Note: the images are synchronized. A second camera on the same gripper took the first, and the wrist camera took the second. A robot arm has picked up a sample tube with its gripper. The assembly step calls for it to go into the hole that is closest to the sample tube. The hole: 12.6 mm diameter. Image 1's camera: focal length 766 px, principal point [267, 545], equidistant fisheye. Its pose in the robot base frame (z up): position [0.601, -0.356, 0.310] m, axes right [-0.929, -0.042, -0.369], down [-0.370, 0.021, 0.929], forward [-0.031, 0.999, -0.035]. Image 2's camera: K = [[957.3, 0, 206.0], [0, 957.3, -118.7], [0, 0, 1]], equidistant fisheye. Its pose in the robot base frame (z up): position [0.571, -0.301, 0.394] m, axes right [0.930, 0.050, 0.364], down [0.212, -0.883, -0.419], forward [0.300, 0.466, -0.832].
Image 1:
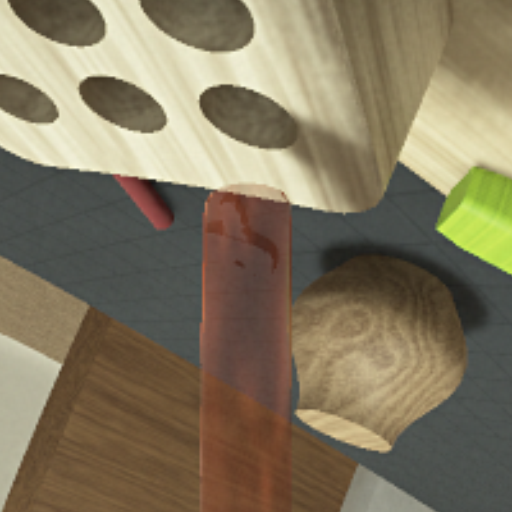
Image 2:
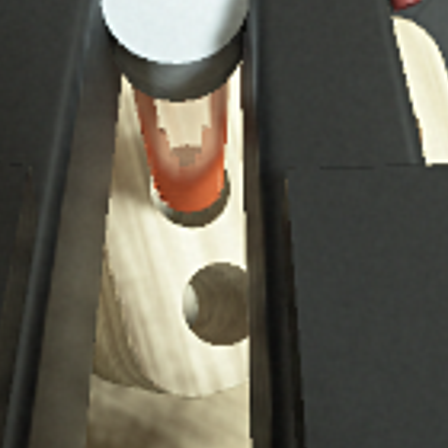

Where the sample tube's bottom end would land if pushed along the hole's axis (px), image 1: [283, 125]
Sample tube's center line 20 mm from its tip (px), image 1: [246, 372]
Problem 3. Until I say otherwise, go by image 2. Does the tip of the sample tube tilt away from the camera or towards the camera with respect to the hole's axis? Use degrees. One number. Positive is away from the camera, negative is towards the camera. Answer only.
18
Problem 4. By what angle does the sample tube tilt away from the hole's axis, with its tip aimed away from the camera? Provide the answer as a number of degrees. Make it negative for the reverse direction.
18
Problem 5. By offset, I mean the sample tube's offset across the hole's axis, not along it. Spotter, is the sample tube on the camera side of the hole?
Yes
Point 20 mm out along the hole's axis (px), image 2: [245, 165]
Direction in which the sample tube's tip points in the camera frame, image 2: [0.00, 0.52, 0.85]
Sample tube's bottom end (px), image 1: [247, 198]
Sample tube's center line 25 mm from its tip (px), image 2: [184, 126]
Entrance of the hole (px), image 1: [248, 118]
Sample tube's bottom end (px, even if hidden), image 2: [188, 179]
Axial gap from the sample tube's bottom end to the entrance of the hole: 10.8 mm
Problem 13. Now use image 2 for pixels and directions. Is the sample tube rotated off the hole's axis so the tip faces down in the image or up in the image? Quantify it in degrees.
13° down
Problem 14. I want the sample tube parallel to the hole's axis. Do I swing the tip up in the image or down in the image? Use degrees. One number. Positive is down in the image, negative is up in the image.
-13
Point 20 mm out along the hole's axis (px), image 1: [179, 258]
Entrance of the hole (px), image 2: [190, 186]
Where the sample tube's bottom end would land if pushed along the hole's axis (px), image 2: [162, 190]
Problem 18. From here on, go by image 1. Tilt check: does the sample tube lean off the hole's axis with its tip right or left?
Left
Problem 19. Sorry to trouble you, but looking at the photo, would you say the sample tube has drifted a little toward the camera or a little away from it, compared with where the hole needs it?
toward
